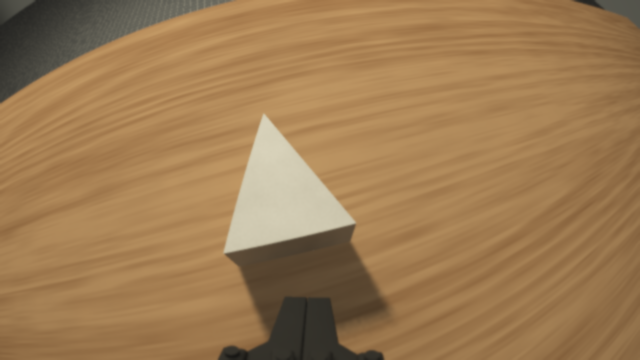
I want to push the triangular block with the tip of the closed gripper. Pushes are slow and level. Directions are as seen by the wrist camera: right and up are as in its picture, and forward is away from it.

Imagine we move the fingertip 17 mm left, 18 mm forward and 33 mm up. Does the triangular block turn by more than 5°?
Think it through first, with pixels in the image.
The push goes from (307, 311) to (270, 227).
In the image, it goes mostly up.
The center of mass is at (282, 201).
The push's line passes left of the center of mass.
Pushing up, left of the center of mass, turns it clockwise.
Answer: Yes

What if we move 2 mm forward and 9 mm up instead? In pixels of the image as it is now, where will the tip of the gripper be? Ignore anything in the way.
(307, 290)
